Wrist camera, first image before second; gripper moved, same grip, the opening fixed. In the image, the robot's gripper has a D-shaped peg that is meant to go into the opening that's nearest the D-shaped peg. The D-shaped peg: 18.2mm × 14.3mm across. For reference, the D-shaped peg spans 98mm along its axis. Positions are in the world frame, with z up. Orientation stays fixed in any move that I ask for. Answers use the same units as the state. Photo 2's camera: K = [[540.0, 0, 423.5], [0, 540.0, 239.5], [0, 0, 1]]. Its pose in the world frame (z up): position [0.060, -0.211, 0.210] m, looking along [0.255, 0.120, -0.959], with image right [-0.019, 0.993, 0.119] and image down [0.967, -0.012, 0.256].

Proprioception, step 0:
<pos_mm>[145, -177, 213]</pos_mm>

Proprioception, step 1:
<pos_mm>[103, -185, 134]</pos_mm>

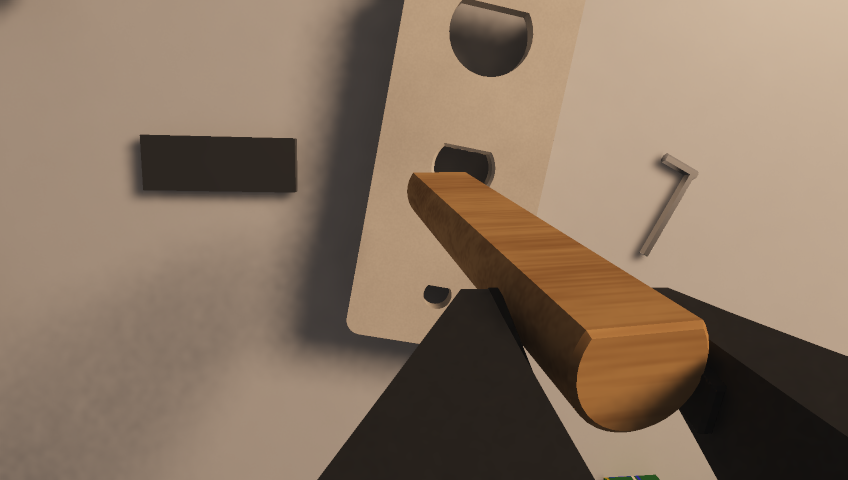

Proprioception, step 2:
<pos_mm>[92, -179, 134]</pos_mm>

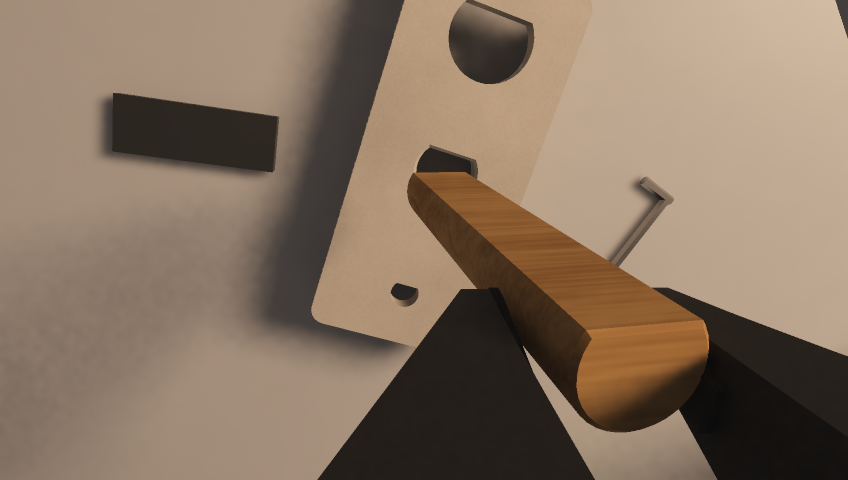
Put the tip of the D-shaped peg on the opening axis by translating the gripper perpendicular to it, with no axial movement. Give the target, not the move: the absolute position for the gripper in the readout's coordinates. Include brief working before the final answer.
Now at [92, -179, 134]
Move by [0, 8, 0]
x: 92 + 0 = 92
y: -179 + 8 = -171
z: 134 + 0 = 134
=> [92, -171, 134]

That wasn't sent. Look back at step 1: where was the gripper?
[103, -185, 134]

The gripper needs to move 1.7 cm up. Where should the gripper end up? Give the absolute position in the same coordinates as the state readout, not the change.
[92, -179, 151]
